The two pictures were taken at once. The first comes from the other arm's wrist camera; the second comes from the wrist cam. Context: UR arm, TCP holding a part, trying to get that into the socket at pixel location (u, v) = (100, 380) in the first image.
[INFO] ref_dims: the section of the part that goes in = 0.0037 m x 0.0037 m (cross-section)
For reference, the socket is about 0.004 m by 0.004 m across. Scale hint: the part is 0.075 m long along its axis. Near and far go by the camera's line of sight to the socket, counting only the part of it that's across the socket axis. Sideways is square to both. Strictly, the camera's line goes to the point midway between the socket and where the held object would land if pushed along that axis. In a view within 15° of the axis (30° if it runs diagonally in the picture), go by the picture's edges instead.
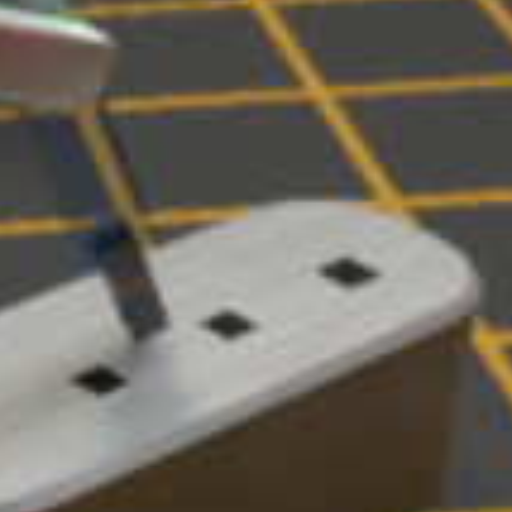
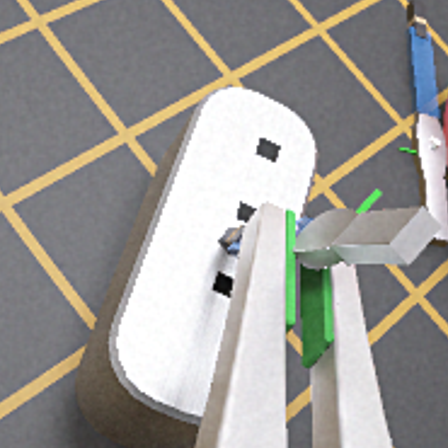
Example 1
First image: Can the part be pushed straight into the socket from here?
Not yet. Swing the part's upper end 16° right and 21° to the far side, pivoting on its bottom. Turn it 20° counterclockwise, as seen from its upper end. Shift the part 3.8 mm left and 6.9 mm to the near side. Then guide it straight in.
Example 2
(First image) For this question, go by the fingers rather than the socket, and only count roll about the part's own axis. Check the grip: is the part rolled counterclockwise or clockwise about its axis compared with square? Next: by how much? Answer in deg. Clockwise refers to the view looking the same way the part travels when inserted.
Can't tell exactly from this view: probably between 38° clockwise and 10° clockwise. I'd look again from closer, or from another side.
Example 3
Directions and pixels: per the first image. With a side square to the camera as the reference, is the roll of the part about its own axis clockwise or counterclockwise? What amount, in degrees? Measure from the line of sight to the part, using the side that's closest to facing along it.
Hard to tell from this view: probably between 27° clockwise and 25° counterclockwise. A closer look or another angle would help.
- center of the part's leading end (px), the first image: (145, 323)
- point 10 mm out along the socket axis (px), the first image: (105, 285)
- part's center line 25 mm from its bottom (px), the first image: (75, 143)
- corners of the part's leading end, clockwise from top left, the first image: (120, 320), (155, 301), (172, 327), (135, 345)
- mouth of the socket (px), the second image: (225, 285)
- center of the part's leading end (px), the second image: (229, 240)
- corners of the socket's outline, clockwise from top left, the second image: (218, 271), (237, 280), (232, 298), (212, 289)
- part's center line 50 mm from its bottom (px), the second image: (331, 238)
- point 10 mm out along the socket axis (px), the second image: (247, 262)
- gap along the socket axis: 2.3 mm
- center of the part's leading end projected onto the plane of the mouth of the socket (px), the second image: (224, 246)
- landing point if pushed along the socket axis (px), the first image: (144, 344)
